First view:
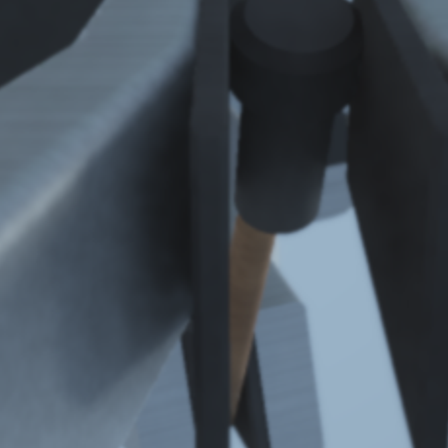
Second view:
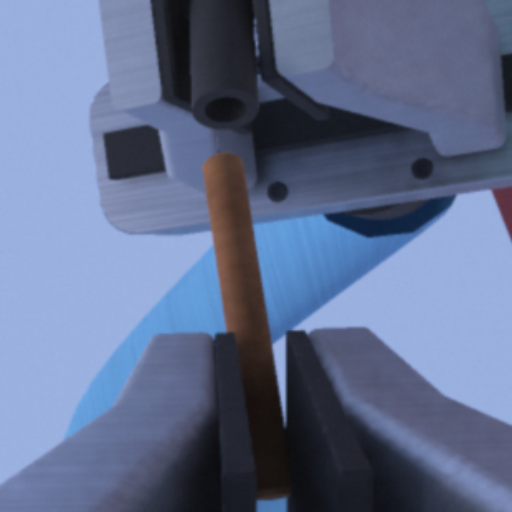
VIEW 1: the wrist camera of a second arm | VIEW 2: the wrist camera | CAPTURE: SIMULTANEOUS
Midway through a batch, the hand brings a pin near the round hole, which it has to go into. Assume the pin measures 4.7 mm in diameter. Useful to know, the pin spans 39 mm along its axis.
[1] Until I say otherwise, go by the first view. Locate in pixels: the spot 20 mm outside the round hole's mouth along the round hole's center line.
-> x=263, y=314
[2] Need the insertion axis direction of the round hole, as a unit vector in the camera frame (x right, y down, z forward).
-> [0.01, -0.70, -0.71]
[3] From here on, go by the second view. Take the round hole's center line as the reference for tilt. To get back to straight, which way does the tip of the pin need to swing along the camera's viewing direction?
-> Away from the camera
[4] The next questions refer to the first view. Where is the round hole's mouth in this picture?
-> x=276, y=200
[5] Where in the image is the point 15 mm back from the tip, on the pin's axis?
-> x=239, y=306
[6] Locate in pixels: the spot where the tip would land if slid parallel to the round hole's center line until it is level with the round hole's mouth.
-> x=264, y=151
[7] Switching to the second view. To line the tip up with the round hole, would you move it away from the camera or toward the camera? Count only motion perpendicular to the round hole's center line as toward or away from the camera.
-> away
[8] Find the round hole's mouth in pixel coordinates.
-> x=225, y=110
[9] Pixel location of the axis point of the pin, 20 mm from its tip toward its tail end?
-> x=246, y=323
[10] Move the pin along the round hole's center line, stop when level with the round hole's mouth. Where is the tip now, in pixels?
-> x=219, y=78
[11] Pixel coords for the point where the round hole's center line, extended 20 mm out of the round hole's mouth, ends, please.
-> x=230, y=254
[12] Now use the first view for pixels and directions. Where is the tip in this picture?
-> x=257, y=219
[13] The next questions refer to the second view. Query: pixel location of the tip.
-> x=221, y=160
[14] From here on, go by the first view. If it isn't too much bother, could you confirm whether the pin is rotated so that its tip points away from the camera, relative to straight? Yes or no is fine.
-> Yes
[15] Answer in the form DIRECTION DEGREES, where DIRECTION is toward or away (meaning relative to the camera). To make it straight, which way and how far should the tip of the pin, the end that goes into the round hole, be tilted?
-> toward 5
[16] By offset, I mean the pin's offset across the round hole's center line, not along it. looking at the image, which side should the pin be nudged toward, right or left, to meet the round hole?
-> right
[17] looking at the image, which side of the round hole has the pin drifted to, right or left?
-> left
